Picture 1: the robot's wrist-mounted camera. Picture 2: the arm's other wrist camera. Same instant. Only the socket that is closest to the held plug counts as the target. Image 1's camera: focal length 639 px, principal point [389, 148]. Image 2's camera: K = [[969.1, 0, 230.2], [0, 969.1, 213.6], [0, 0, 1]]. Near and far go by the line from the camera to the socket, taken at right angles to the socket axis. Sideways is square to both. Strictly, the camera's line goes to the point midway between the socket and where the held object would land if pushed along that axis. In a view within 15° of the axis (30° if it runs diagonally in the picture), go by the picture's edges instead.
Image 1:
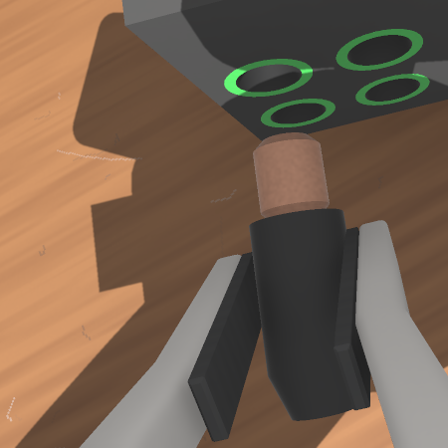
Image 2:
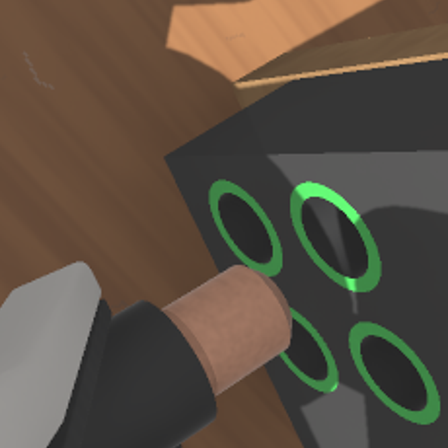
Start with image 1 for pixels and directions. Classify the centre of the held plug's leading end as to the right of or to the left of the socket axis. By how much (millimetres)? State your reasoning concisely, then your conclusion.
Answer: Tip at [285, 139], socket at [269, 78]
Gap along the axis ≈ 12.5 mm
Pushed straight in, it lands at [273, 74]
Its miss has a component of 5.0 px right
Scale that way ≈ 5.65 px/mm
Offset = 5.0 / 5.65 = 0.9 mm
Final answer: Right, 0.9 mm
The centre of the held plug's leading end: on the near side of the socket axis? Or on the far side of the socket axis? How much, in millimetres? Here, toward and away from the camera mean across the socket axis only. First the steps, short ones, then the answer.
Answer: Image 1: tip at [285, 139], socket at [269, 78]
Image 2: tip at [270, 300], socket at [333, 237]
Let g be the gap along the axis, d the offset away from image 1's camera, and s the offset to the right in image 1
s ≈ 0.9 mm
In image 1 it looks 10.8 mm out along the axis: 0.92 g + 0.4 d = 10.8
In image 2 it looks 1.7 mm across the axis (down is positive): -0.59 d + 0.81 s = 1.7
Solving: g = 12.5 mm, d = -1.6 mm
Final answer: Near side, 1.6 mm
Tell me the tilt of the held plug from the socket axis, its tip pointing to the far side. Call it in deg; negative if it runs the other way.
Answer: -2
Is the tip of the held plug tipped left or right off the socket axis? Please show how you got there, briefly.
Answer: Tip at [285, 139]
30 mm back along its center line: [310, 316]
If it were straight, that would be at [317, 314]
The difference has a component of 7.1 px left
At about 6.28 px/mm, that's 7.1 / 6.28 = 1.1 mm
Its tail end leans asin(1.1 / 30) = 2° that way, so its tip points right
Final answer: Right
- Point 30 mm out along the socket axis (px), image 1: [298, 241]
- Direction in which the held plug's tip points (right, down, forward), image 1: [-0.17, -0.96, 0.23]
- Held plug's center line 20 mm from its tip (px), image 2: [129, 389]
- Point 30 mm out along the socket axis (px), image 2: [142, 373]
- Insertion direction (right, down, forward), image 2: [0.76, -0.49, 0.43]
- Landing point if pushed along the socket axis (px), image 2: [344, 247]
